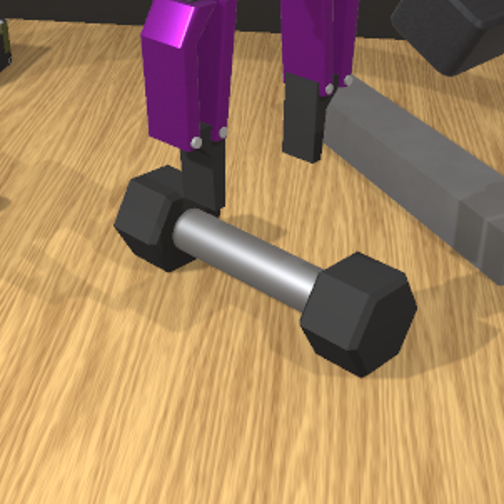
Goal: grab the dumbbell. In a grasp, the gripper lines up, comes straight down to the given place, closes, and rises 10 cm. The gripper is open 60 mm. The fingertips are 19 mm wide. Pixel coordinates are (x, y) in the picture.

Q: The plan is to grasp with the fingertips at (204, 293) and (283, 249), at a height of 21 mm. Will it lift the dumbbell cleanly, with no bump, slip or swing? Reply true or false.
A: true
